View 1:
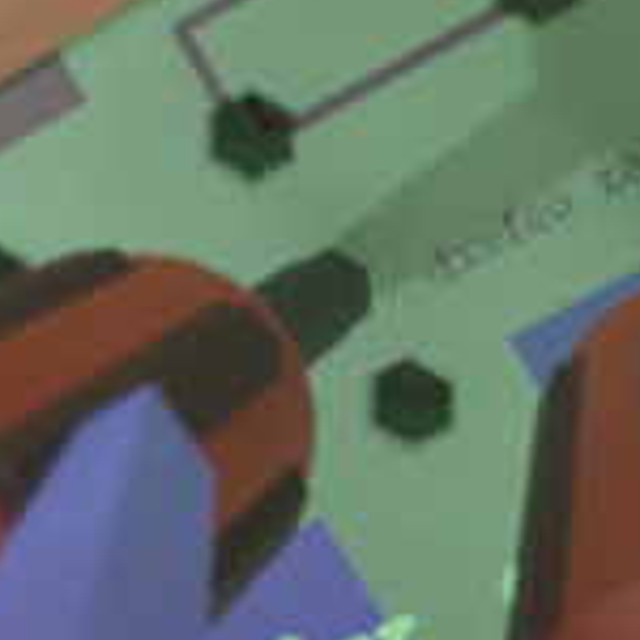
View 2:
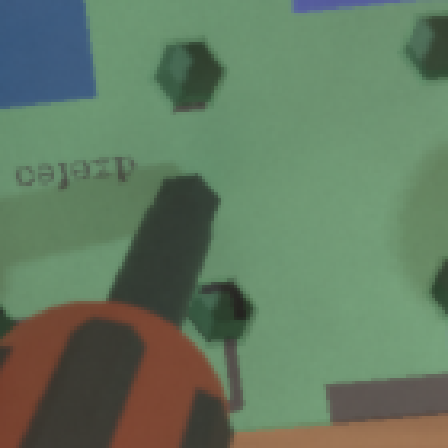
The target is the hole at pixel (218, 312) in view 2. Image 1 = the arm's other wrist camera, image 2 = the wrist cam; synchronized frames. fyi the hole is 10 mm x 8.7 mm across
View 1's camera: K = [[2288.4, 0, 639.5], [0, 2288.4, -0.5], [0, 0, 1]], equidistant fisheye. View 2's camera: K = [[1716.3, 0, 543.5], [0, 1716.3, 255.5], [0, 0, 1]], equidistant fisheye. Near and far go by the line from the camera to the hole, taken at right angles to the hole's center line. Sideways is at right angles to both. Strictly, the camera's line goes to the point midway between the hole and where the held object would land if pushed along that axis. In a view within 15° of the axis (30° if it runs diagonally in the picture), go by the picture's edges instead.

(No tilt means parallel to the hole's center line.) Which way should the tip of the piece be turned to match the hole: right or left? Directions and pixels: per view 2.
Right
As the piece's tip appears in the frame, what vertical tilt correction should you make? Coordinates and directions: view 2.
Tip tilted down
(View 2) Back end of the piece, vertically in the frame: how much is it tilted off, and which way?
9°, down
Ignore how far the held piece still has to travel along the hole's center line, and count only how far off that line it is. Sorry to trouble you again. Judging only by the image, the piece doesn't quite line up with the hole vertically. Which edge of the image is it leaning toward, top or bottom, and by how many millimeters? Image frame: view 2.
Top, 17.3 mm
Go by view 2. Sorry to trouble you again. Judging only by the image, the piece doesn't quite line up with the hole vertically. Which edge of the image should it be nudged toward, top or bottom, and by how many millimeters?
Bottom, 17.3 mm
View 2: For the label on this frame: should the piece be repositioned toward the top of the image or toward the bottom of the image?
Bottom
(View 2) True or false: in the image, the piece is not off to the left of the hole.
False
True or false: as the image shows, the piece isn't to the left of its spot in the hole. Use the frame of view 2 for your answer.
False
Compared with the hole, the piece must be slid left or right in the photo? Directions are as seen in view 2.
Right
